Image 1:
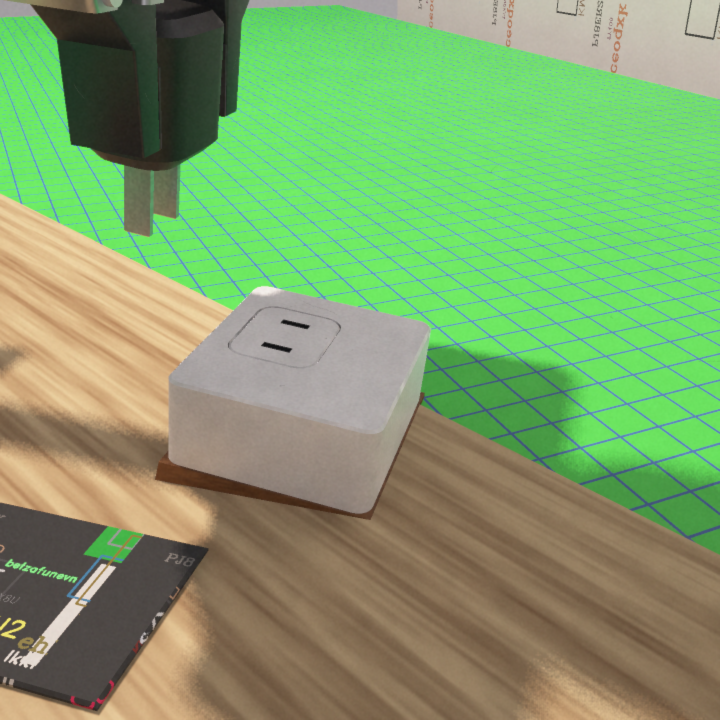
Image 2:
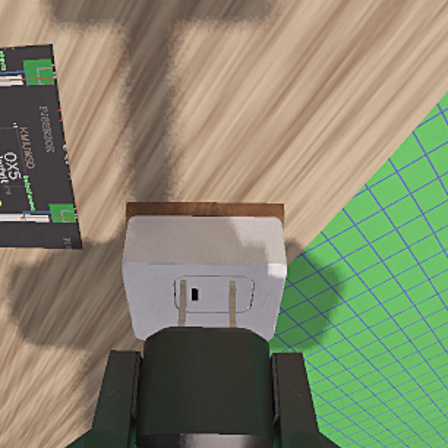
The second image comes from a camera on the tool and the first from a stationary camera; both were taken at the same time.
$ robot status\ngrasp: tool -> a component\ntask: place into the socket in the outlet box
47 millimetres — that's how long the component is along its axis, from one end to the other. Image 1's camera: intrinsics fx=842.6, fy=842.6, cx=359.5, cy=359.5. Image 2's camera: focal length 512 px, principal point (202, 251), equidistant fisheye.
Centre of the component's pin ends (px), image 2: (207, 286)
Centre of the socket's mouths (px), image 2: (213, 295)
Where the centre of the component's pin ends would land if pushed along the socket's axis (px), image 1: (153, 308)
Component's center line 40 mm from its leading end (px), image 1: (155, 43)
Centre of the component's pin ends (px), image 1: (152, 224)
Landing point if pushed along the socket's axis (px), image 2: (208, 227)
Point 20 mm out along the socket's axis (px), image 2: (213, 345)
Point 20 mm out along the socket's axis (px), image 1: (292, 257)
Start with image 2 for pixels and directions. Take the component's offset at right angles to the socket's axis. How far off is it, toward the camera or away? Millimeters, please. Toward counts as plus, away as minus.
+34 mm
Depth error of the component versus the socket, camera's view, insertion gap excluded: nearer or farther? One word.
nearer
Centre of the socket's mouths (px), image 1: (286, 335)
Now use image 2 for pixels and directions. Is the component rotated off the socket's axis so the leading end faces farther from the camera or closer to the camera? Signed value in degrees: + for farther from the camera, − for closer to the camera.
-2
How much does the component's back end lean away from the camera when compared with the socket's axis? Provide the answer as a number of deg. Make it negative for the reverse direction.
+2
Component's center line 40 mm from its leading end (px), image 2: (204, 431)
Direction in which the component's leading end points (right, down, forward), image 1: [-0.14, 0.85, 0.51]
